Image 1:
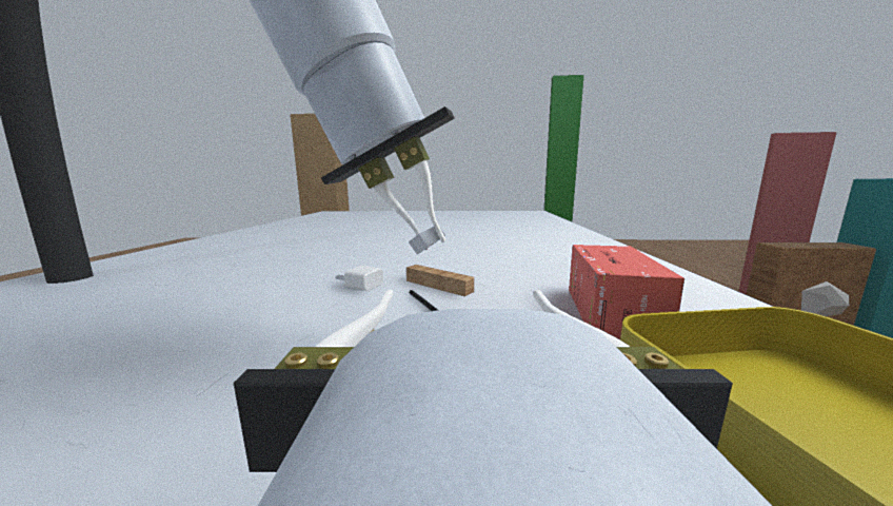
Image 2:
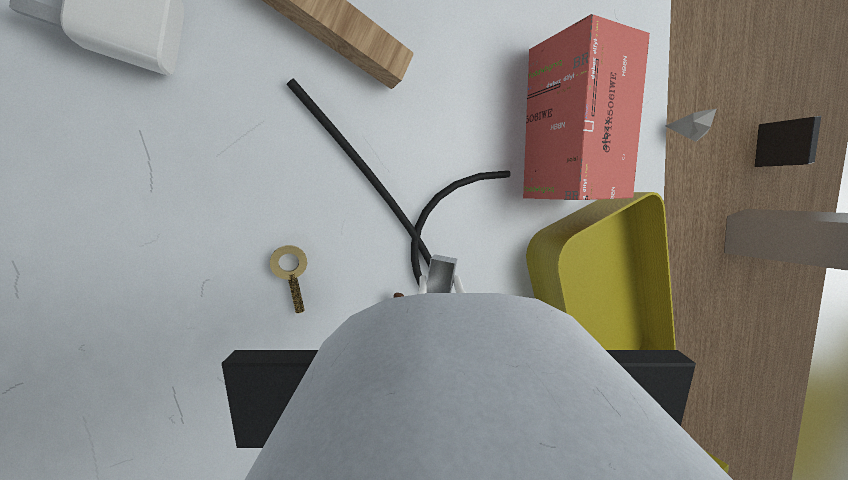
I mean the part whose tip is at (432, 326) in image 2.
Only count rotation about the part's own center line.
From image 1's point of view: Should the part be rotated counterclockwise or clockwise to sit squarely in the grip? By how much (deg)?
clockwise, 11 degrees
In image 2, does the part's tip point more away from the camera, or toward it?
away
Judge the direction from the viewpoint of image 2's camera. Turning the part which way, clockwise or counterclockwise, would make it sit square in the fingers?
counterclockwise
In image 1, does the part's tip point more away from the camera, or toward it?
toward
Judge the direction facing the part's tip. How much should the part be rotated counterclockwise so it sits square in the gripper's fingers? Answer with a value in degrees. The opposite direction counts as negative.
-11
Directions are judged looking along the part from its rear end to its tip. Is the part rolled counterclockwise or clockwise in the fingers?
clockwise
